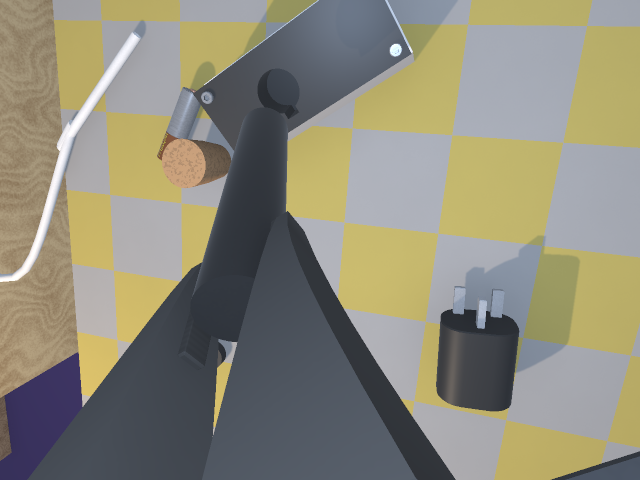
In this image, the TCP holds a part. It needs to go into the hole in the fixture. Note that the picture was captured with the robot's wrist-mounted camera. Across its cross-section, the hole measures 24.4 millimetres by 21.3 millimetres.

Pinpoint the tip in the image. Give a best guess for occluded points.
(264, 130)
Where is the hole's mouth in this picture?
(278, 91)
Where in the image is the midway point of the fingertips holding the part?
(246, 247)
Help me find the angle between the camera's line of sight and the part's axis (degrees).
20.3 deg
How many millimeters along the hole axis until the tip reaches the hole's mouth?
Can't tell exactly from nearly end-on: probably 23 to 46 mm. A look from the side would settle it.
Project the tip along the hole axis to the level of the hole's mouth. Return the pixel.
(280, 113)
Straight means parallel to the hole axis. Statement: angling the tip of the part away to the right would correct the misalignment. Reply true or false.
true
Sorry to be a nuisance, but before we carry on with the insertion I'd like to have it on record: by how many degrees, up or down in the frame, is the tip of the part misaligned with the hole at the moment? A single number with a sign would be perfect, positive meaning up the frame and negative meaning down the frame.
+7.0°
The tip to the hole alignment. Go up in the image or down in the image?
Up
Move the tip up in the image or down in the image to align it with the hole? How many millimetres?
Up, 10.3 mm
